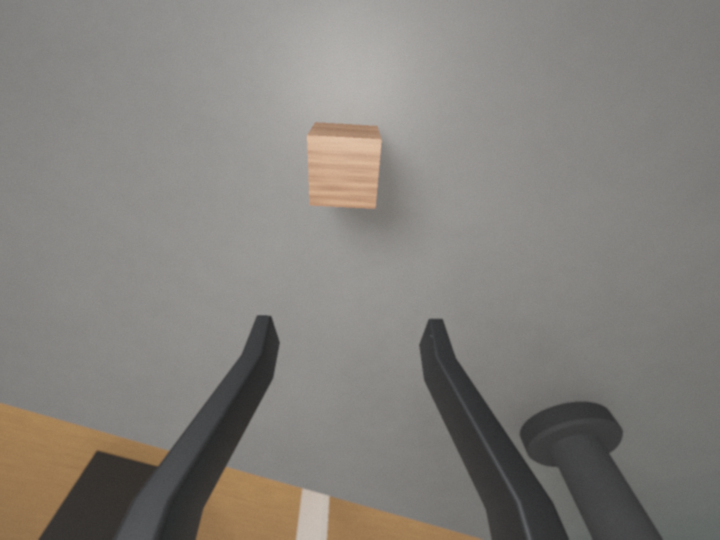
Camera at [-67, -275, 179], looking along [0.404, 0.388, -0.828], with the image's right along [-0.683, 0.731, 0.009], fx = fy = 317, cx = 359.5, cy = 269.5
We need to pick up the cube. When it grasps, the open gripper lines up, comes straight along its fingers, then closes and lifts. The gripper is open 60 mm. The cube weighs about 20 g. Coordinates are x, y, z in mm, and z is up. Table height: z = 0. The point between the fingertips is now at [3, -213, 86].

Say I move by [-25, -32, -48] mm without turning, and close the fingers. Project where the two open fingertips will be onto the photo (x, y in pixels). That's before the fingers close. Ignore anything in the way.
[271, 192] and [401, 196]

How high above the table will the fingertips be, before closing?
38 mm

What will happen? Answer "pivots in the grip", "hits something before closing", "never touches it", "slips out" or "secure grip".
never touches it
